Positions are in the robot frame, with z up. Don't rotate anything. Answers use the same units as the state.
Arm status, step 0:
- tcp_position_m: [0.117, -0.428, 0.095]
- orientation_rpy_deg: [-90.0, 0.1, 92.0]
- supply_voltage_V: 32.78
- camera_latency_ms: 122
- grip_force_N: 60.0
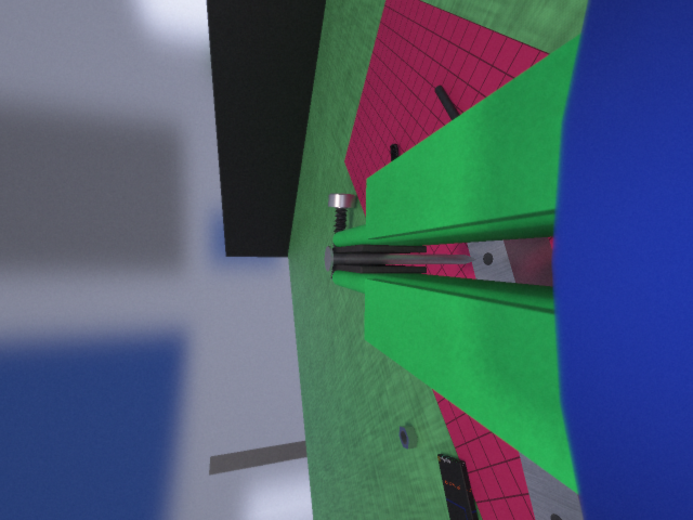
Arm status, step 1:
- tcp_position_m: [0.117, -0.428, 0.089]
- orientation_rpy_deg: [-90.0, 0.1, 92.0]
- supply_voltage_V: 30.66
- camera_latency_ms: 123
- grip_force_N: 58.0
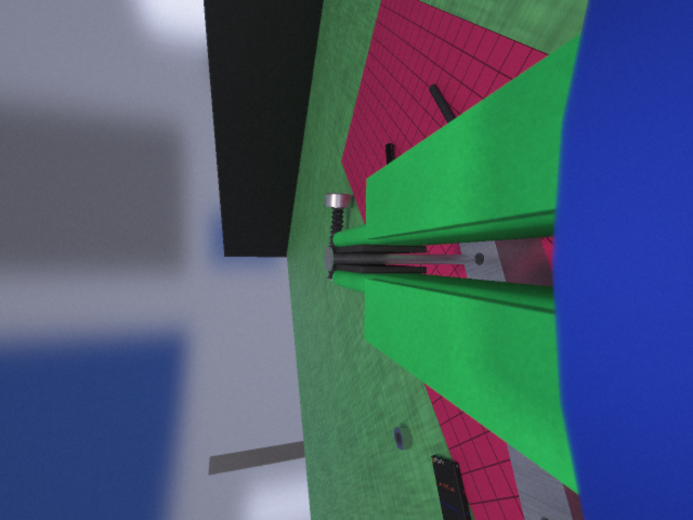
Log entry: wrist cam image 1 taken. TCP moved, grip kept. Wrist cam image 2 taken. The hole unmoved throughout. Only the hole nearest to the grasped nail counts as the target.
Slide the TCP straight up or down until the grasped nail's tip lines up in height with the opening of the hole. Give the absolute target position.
[0.117, -0.428, 0.086]
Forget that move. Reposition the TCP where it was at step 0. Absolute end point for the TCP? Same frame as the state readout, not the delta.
[0.117, -0.428, 0.095]
